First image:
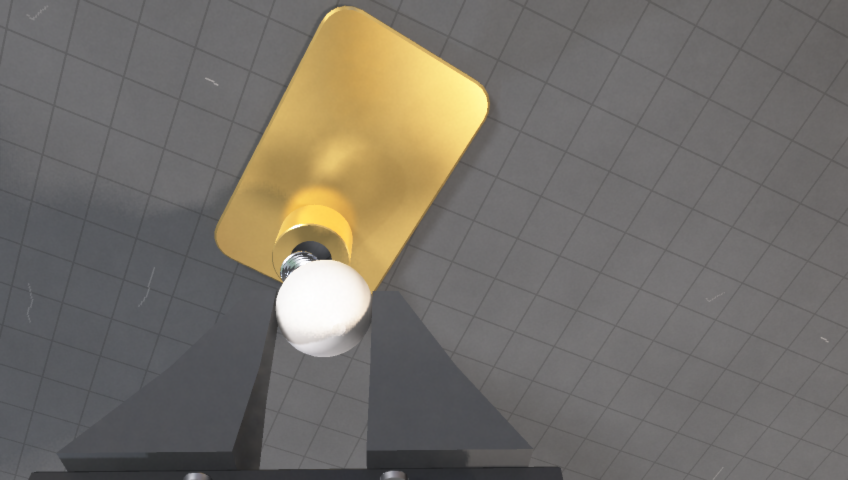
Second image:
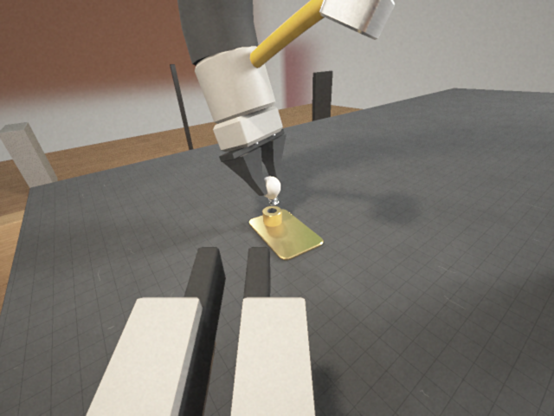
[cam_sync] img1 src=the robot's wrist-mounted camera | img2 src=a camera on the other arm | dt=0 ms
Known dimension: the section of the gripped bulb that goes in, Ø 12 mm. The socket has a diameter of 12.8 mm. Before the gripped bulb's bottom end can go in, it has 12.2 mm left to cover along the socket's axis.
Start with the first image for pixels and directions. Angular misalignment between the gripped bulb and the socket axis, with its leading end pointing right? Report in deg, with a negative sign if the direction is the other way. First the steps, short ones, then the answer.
Leading end at (300, 269)
30 mm back along its center line: (328, 313)
If it were straight, that would be at (285, 325)
The difference has a component of 39.2 px right
At about 4.1 px/mm, that's 39.2 / 4.1 = 9.6 mm
Its tail end leans asin(9.6 / 30) = 19° that way, so its leading end points left
Answer: -19
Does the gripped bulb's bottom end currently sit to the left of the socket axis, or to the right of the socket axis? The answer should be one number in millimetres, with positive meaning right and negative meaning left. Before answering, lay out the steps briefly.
Leading end at (300, 269), socket at (311, 259)
Gap along the axis ≈ 12.2 mm
Pushed straight in, it lands at (305, 251)
Its miss has a component of 8.0 px left
Scale that way ≈ 3.3 px/mm
Offset = 8.0 / 3.3 = 2.4 mm
Answer: -2.4
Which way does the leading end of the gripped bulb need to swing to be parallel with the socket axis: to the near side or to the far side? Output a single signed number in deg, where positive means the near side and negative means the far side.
+9
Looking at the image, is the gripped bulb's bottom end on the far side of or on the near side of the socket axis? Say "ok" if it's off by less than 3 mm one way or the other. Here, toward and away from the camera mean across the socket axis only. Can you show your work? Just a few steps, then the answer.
The first image: leading end at (300, 269), socket at (311, 259)
The second image: leading end at (274, 202), socket at (271, 210)
Let g be the gap along the axis, d the offset away from the first image's camera, and s the offset to the right in the first image
s ≈ -2.4 mm
In the first image it looks 3.4 mm out along the axis: 0.45 g + 0.89 d + 0.01 s = 3.4
In the second image it looks 10.4 mm out along the axis: 0.86 g + 0.38 d - 0.35 s = 10.4
Solving: g = 12.1 mm, d = -2.3 mm
Answer: ok
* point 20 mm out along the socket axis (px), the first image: (303, 291)
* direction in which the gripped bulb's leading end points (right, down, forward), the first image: [-0.40, -0.32, 0.86]
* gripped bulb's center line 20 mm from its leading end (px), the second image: (271, 191)
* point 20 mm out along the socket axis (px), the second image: (270, 196)
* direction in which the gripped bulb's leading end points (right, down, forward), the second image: [0.16, 0.63, 0.76]
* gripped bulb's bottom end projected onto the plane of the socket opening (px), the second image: (274, 210)
